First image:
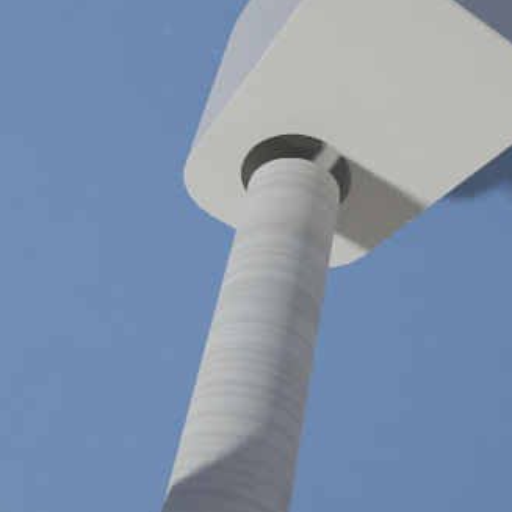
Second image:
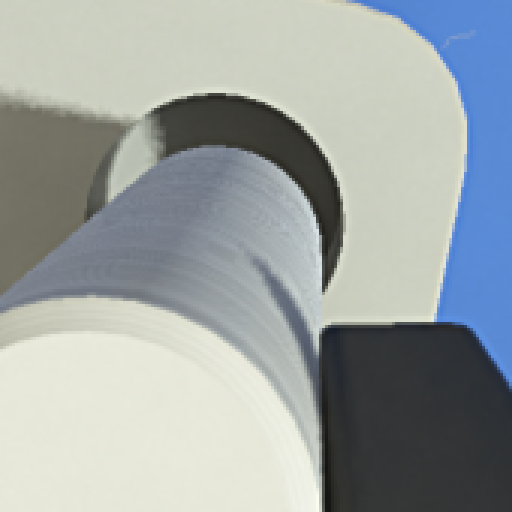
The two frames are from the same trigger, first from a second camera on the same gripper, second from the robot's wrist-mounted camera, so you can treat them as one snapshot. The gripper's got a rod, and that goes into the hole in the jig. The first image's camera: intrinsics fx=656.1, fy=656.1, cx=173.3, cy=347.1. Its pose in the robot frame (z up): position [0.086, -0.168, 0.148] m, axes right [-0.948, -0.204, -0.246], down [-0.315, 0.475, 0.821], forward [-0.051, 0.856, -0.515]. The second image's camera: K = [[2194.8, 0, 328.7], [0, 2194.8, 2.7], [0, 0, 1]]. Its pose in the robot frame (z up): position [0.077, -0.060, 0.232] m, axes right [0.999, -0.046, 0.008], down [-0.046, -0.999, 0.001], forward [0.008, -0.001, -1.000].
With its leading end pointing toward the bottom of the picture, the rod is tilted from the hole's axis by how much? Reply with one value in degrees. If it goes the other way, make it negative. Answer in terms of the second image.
0
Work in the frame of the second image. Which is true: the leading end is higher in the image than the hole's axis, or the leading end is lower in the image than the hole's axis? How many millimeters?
1.8 mm lower
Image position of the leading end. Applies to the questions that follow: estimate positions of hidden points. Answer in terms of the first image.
(294, 189)
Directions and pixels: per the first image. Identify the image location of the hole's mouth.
(295, 179)
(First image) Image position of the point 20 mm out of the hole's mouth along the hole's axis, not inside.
(278, 255)
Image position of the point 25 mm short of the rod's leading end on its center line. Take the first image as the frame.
(272, 292)
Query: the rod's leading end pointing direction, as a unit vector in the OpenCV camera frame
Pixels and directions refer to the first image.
[0.24, -0.83, 0.51]
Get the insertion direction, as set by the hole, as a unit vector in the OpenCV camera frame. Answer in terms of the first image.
[0.25, -0.82, 0.51]
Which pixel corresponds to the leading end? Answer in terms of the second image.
(215, 251)
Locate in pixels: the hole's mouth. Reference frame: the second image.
(215, 223)
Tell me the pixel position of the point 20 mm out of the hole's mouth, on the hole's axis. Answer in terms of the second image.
(203, 250)
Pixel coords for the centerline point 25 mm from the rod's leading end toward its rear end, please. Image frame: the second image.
(197, 289)
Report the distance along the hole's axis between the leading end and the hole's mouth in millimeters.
4.8 mm
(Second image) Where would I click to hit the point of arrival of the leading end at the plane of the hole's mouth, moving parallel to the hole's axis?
(217, 244)
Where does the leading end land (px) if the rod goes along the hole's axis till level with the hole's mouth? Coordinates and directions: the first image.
(297, 172)
